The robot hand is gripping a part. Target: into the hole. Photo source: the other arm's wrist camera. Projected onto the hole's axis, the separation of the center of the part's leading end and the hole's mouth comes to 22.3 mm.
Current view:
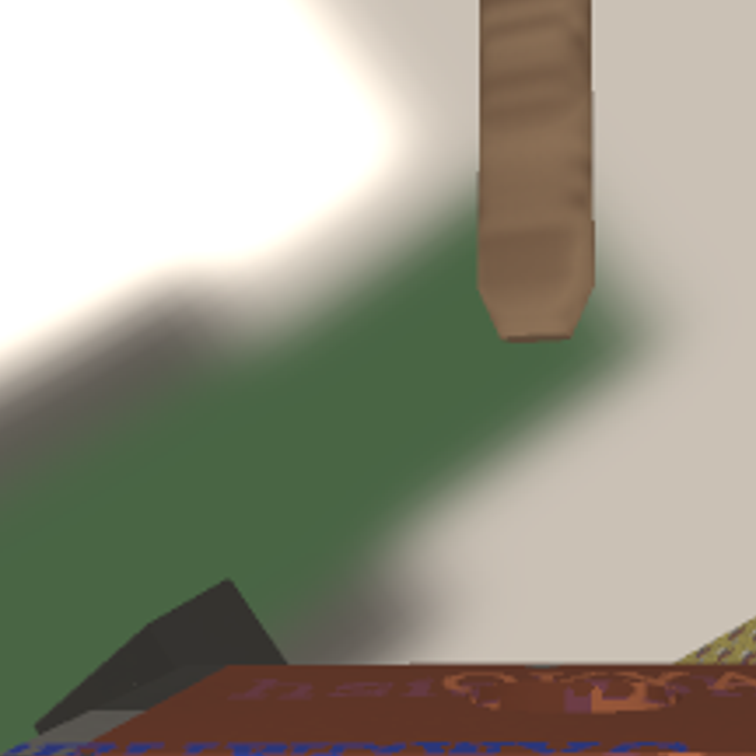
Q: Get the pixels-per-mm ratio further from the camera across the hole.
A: 3.9
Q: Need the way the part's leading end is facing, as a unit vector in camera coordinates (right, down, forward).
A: [0.01, 0.99, -0.15]
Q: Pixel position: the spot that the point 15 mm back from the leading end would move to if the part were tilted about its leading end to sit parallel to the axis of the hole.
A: (536, 149)
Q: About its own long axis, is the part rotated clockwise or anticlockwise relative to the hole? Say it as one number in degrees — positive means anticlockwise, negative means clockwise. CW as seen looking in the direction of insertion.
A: -22.2
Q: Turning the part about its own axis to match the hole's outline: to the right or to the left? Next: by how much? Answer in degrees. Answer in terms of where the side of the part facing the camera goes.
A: Right, 22.2 degrees
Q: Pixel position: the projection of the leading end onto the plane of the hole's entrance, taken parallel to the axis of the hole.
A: (535, 642)
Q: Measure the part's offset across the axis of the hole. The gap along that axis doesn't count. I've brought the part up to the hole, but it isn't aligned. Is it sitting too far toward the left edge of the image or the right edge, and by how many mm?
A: The left edge, 2.3 mm
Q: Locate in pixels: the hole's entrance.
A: (573, 695)
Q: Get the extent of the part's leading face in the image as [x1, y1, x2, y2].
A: [501, 333, 571, 342]
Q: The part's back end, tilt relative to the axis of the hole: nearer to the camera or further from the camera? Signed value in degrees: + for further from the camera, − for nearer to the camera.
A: 0.0
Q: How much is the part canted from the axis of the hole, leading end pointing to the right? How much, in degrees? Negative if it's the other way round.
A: 0.2
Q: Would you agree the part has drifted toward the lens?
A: No
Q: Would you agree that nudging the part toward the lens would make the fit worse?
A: No
